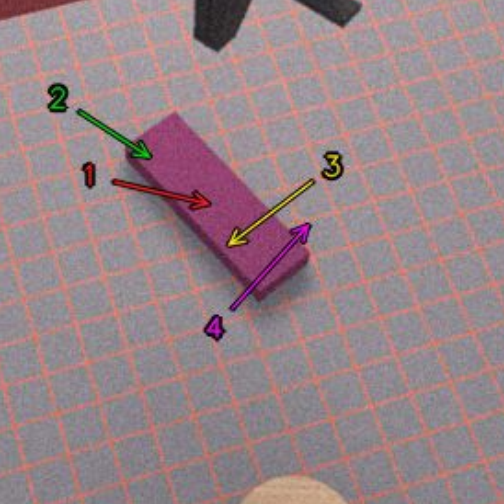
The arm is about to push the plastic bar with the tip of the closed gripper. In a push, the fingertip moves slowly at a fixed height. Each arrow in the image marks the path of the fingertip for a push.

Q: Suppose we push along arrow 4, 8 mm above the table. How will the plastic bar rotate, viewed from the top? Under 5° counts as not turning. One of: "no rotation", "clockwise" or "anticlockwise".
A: anticlockwise
